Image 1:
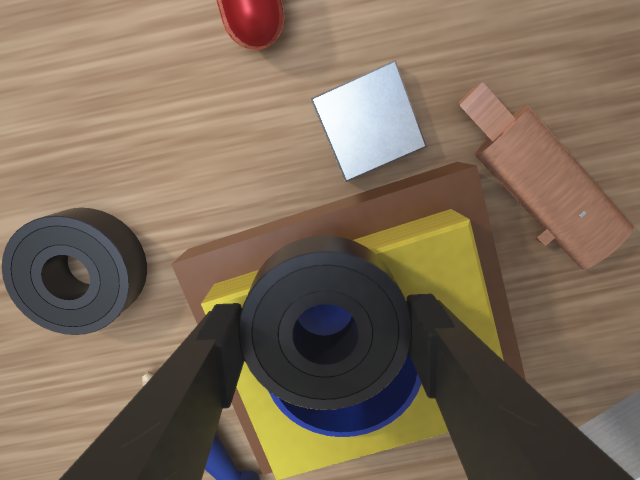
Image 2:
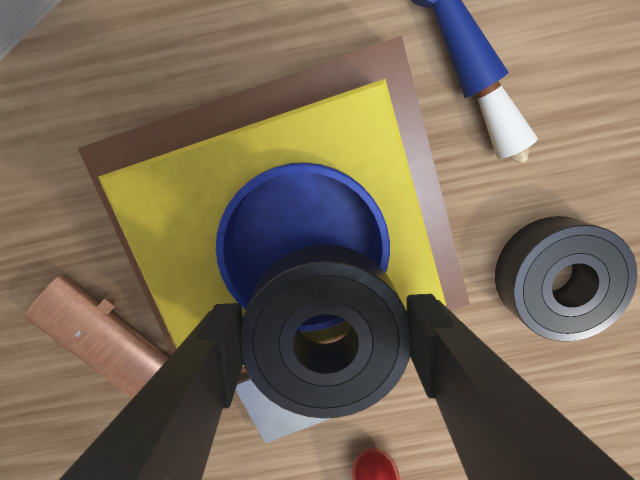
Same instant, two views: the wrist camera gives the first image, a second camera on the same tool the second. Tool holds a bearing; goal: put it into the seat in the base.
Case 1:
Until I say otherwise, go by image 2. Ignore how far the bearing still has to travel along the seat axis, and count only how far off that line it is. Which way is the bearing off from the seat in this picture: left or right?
right

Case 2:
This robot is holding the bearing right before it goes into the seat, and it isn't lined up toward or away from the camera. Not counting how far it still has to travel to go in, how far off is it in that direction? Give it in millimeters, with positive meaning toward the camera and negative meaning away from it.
-18.1 mm

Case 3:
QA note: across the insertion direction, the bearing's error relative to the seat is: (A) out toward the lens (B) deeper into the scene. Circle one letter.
B

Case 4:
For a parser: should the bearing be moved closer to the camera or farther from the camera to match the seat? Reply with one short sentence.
It should be moved closer to the camera.
